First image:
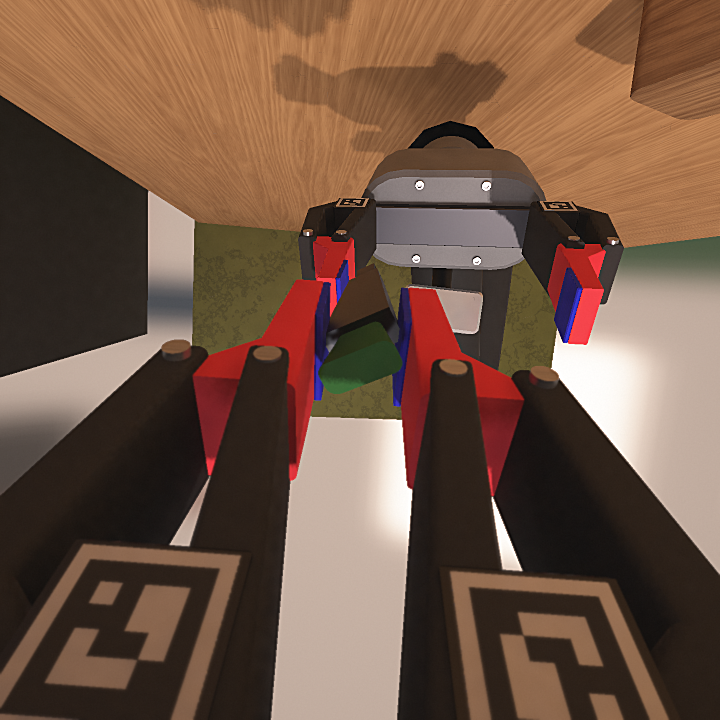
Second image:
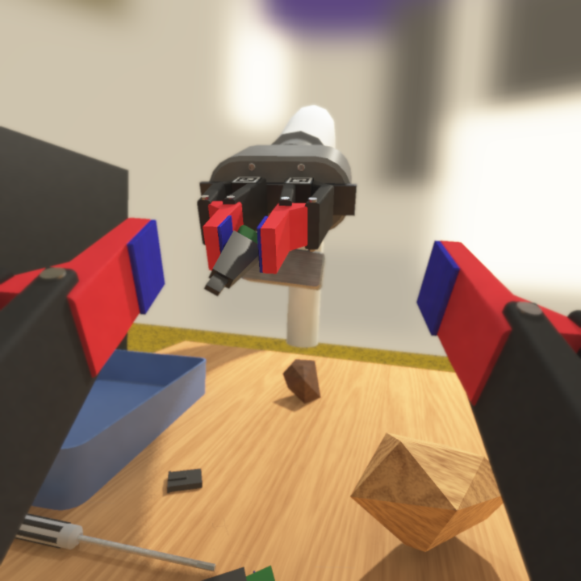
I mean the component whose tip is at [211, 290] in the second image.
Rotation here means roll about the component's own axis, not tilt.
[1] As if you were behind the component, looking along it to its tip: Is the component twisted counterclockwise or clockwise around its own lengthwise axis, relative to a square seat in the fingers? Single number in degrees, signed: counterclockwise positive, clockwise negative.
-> 29

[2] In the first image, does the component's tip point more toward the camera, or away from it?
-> Away

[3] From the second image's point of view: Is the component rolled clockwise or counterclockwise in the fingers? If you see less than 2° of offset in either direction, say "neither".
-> Clockwise

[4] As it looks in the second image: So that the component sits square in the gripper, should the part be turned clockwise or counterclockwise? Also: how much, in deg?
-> Counterclockwise, 29°
